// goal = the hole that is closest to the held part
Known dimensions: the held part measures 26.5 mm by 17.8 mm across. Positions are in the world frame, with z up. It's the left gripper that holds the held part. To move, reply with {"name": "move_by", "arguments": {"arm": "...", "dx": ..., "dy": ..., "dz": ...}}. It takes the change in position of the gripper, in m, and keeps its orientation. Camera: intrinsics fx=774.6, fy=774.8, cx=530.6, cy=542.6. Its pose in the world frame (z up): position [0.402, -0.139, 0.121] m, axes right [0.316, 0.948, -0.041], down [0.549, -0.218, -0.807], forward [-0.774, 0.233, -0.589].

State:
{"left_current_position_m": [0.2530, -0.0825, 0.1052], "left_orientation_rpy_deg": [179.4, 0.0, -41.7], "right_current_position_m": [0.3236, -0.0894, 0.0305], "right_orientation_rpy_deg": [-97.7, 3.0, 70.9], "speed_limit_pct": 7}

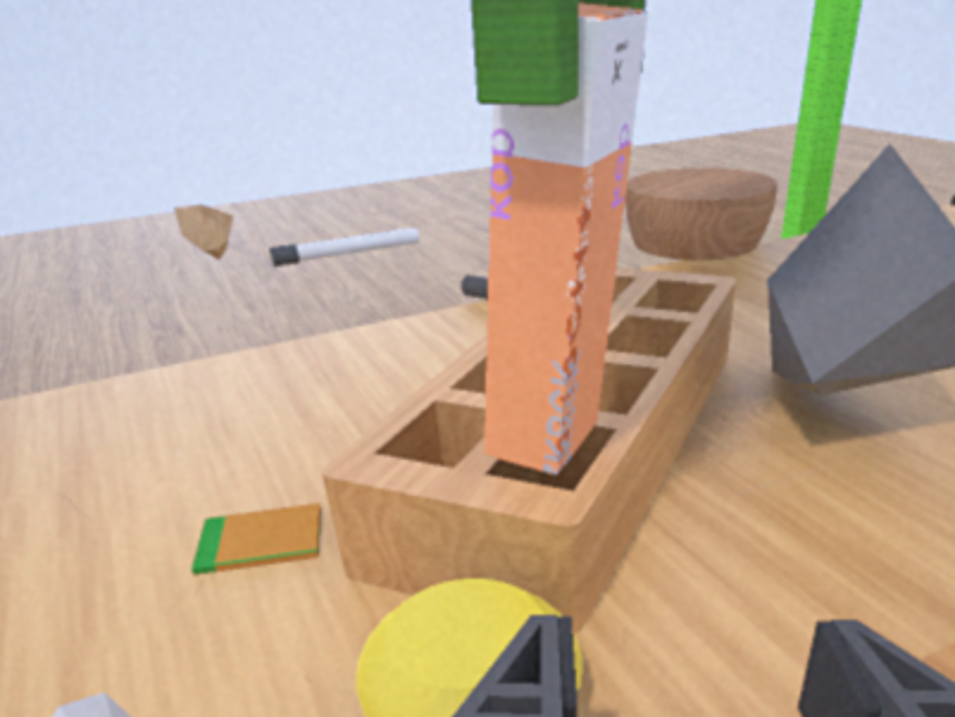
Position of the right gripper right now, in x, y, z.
[0.3236, -0.0894, 0.0305]

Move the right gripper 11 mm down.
{"name": "move_by", "arguments": {"arm": "right", "dx": 0.0000, "dy": 0.0000, "dz": -0.0110}}

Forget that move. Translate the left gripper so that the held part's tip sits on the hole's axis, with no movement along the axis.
{"name": "move_by", "arguments": {"arm": "left", "dx": 0.0014, "dy": 0.0020, "dz": 0.0000}}
